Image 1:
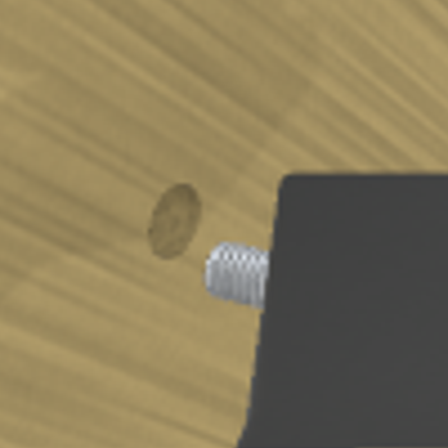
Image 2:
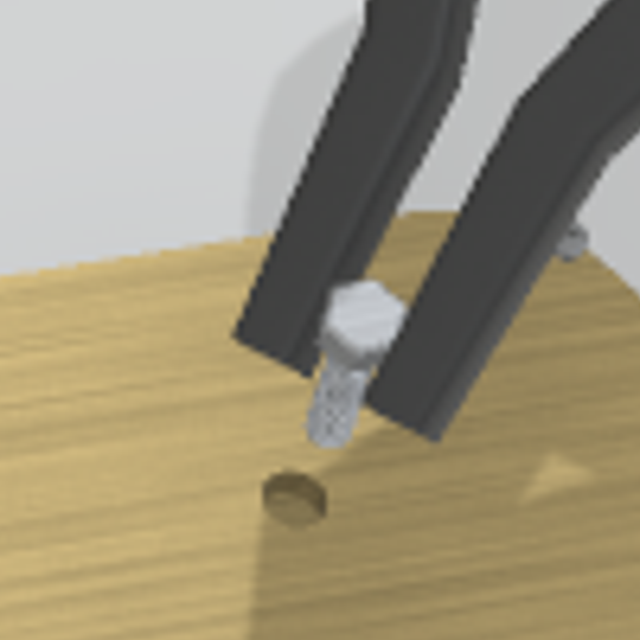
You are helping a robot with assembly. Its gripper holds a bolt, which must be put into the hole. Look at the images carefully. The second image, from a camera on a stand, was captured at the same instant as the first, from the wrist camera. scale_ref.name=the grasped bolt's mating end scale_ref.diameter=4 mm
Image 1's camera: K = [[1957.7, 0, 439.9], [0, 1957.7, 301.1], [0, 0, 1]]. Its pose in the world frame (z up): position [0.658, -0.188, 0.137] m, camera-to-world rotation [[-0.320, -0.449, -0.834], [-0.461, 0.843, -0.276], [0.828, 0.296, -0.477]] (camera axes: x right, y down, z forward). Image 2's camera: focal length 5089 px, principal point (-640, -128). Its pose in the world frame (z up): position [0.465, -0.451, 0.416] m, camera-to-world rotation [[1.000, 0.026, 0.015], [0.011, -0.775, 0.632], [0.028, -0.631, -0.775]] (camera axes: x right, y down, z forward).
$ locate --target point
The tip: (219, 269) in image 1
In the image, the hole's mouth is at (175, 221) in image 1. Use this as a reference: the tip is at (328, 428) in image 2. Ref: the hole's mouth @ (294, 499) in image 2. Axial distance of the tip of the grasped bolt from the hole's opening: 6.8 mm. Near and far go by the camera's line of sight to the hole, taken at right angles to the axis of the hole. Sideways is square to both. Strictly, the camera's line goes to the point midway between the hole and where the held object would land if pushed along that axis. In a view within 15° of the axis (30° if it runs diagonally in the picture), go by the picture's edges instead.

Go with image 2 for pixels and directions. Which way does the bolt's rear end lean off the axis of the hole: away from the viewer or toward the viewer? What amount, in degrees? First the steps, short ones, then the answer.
Tip at (328, 428)
20 mm back along its center line: (364, 317)
If it were straight, that would be at (372, 291)
The difference has a component of 25.3 px toward the viewer
At about 10.07 px/mm, that's 25.3 / 10.07 = 2.5 mm
Its rear end leans asin(2.5 / 20) = 7° that way, so its tip points away from the viewer
Answer: 7 degrees toward

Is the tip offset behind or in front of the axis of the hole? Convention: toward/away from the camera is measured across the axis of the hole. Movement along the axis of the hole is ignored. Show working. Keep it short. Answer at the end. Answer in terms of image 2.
Image 2: tip at (328, 428), hole at (294, 499)
Image 1: tip at (219, 269), hole at (175, 221)
Let g be the gap along the axis, d the offset away from image 2's camera, and s the offset to the right in image 2
s ≈ 0.9 mm
In image 2 it looks 6.5 mm out along the axis: 0.56 g + 0.83 d = 6.5
In image 1 it looks 3.8 mm out along the axis: 0.8 g - 0.37 d - 0.47 s = 3.8
Solving: g = 6.8 mm, d = 3.3 mm
Answer: behind

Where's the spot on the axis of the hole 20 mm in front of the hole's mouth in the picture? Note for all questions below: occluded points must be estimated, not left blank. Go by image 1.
(408, 306)

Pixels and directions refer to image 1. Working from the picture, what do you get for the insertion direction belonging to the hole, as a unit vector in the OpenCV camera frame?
[-0.83, -0.30, 0.48]

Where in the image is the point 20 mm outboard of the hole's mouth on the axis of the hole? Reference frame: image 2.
(336, 366)

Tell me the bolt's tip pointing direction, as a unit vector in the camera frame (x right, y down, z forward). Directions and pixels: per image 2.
[0.01, 0.54, 0.84]

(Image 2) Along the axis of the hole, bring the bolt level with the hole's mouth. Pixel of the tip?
(314, 472)

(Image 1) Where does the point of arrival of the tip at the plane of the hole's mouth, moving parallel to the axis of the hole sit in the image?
(143, 240)

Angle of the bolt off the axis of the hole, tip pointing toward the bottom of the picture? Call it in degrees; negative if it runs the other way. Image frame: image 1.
6
